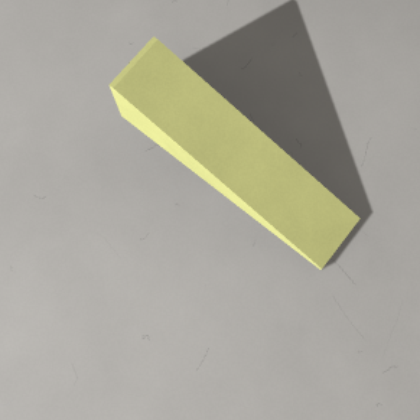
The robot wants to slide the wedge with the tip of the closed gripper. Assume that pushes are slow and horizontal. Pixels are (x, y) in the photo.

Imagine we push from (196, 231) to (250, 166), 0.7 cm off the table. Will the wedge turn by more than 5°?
Yes.
